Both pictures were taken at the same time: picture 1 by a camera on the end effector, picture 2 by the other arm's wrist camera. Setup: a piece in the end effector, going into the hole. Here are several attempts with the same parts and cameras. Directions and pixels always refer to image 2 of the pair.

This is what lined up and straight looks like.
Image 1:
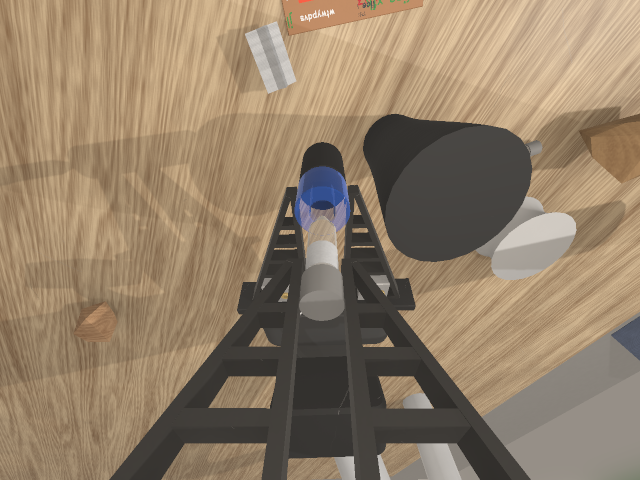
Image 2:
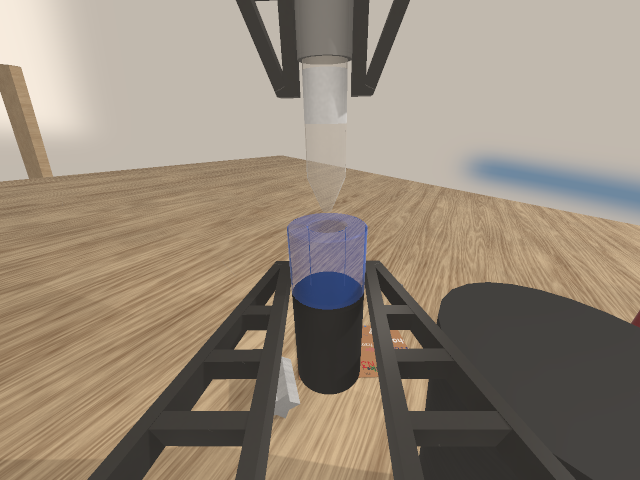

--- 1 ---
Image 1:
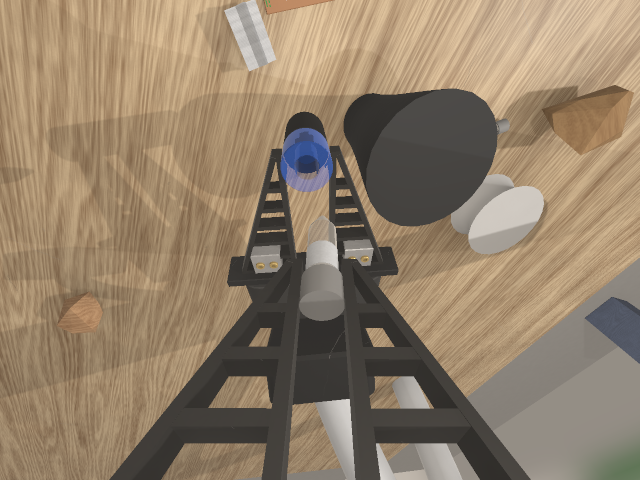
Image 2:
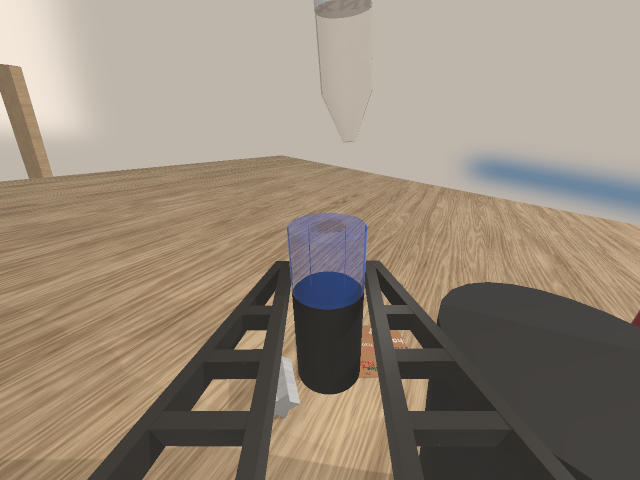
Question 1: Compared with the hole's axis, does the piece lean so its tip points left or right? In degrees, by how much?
4° right
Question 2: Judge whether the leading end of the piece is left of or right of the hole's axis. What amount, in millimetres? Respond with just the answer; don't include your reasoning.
4.8 mm right
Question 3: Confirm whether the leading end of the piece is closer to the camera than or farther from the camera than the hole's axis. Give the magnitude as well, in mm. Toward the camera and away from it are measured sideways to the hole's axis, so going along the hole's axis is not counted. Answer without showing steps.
10.5 mm closer
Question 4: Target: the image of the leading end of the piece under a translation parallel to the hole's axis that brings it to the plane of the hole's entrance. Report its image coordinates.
(347, 241)
